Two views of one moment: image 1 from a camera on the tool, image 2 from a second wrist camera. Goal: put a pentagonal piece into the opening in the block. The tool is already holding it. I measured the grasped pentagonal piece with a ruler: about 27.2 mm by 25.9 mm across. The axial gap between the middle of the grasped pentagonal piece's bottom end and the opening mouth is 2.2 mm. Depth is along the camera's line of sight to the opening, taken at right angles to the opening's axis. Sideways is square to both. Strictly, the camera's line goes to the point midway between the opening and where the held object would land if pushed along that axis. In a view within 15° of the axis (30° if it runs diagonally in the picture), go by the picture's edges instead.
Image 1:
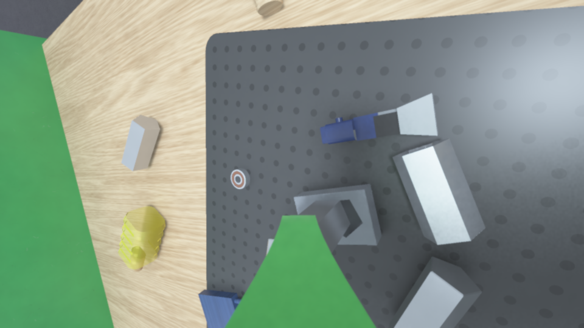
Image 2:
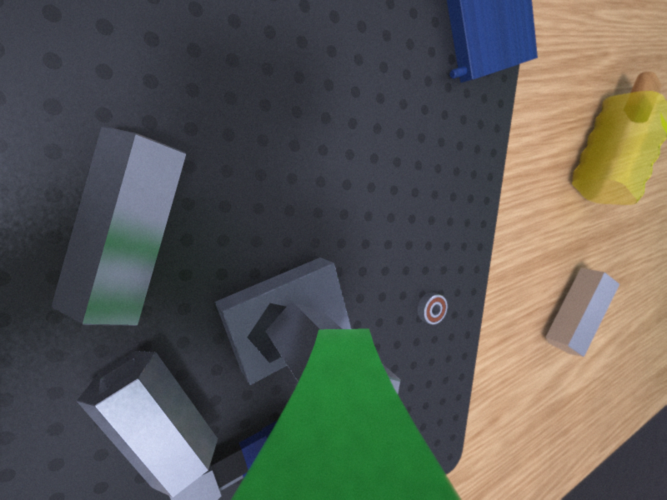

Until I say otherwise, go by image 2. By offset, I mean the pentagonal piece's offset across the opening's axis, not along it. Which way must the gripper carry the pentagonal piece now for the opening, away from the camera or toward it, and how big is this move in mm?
Toward the camera, 4.6 mm.

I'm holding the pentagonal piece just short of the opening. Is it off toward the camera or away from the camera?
It's off away from the camera.

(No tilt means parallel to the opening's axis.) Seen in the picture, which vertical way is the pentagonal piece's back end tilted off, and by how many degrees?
Down, 4.3°

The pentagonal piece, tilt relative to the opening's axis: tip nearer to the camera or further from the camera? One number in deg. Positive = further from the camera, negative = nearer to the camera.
2.1

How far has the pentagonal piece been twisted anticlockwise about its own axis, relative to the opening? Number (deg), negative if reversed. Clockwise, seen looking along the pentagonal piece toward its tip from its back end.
-6.4

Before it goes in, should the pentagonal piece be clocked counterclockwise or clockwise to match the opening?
counterclockwise
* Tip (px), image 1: (330, 216)
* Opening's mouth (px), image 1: (341, 217)
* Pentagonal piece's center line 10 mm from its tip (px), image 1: (325, 221)
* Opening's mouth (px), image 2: (279, 331)
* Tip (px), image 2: (296, 330)
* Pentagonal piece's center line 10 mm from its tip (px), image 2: (304, 339)
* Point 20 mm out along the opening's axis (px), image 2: (297, 349)
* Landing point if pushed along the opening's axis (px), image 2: (294, 328)
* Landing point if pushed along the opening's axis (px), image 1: (331, 215)
